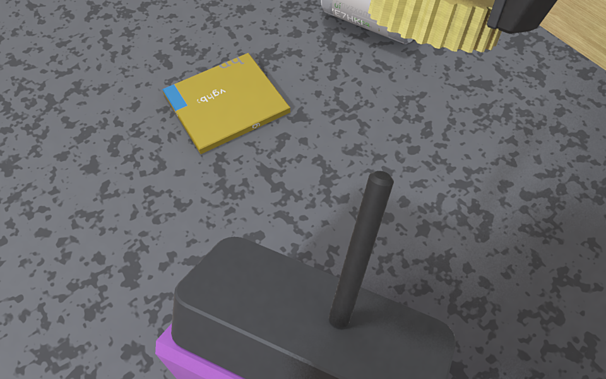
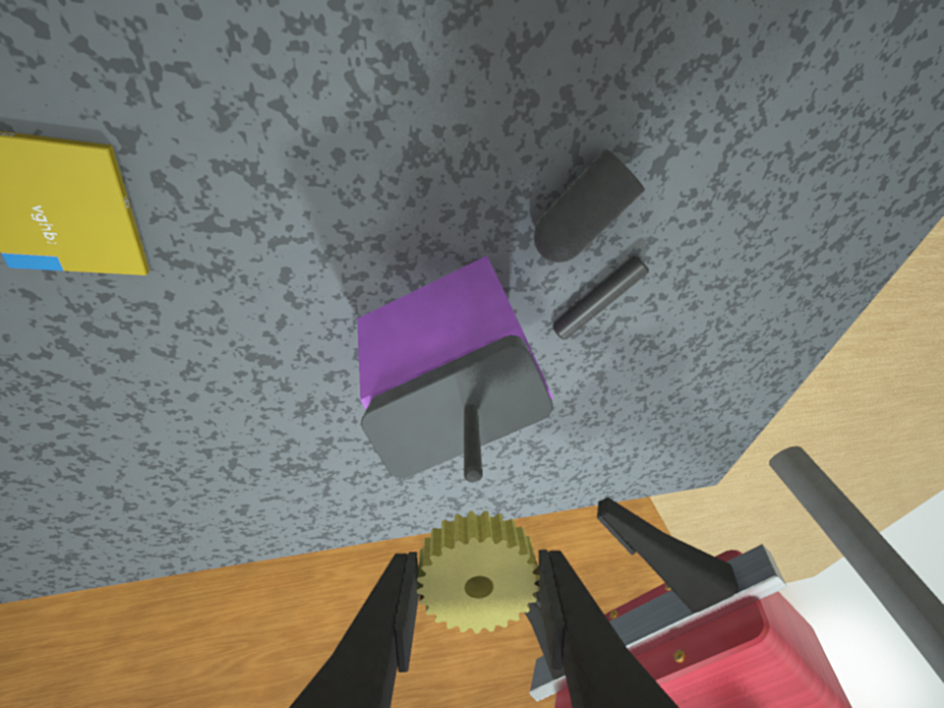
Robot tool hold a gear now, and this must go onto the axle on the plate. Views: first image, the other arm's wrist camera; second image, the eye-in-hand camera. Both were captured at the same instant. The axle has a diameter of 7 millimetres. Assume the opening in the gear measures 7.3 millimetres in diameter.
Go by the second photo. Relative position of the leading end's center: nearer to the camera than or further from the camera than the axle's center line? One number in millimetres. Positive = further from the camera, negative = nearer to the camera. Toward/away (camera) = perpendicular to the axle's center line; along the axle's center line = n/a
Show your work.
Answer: The second photo: leading end at (476, 557), axle at (473, 476)
The first photo: leading end at (431, 25), axle at (382, 175)
Let g be the gap along the axis, d the offset away from the second photo's camera, and s the offset to the right in the second photo
s ≈ 0.1 mm
In the second photo it looks 20.9 mm out along the axis: 0.55 g + 0.84 d = 20.9
In the first photo it looks 36.7 mm out along the axis: 0.88 g - 0.41 d - 0.25 s = 36.7
Solving: g = 40.9 mm, d = -1.9 mm
=> -1.9
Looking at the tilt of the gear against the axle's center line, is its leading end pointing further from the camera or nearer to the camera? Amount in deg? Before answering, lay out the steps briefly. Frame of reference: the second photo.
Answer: Leading end at (476, 557)
10 mm back along its center line: (479, 589)
If it were straight, that would be at (477, 588)
The difference has a component of 1.0 px further from the camera
At about 3.25 px/mm, that's 1.0 / 3.25 = 0.3 mm
Its back end leans asin(0.3 / 10) = 2° that way, so its leading end points nearer to the camera
=> Nearer, 2°
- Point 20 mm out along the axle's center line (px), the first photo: (402, 108)
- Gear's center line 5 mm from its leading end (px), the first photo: (438, 4)
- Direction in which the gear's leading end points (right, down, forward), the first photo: [-0.18, 0.81, 0.56]
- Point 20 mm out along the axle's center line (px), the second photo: (474, 512)
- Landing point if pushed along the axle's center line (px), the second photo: (473, 471)
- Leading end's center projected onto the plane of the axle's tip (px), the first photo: (386, 173)
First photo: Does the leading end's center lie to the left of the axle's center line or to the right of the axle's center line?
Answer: Right
